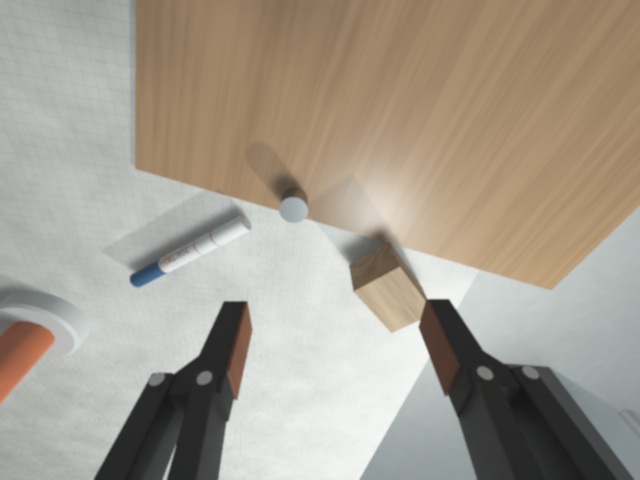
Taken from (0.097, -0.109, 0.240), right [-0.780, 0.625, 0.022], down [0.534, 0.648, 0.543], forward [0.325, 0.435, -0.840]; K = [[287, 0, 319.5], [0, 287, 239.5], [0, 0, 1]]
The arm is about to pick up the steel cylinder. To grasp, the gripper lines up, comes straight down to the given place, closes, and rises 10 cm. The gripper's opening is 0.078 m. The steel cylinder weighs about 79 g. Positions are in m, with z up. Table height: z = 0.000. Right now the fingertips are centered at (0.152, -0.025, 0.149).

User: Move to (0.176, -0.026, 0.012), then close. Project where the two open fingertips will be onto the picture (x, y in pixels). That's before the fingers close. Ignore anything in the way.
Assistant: (258, 208) and (346, 208)

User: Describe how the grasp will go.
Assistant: It's held firmly, and lifts cleanly.

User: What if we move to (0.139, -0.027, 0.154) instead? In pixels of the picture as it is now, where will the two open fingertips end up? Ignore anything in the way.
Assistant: (265, 308) and (448, 305)

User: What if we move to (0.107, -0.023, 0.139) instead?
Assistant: (330, 254) and (508, 252)

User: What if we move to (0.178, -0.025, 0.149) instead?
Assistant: (211, 340) and (373, 337)

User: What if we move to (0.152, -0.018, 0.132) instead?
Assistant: (266, 297) and (417, 295)

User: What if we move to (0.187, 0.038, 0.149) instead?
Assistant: (286, 400) and (418, 397)

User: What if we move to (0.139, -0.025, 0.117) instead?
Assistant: (277, 259) and (423, 258)

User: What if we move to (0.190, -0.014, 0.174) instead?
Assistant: (196, 410) and (373, 407)

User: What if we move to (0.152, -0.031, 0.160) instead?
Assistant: (235, 327) and (423, 325)
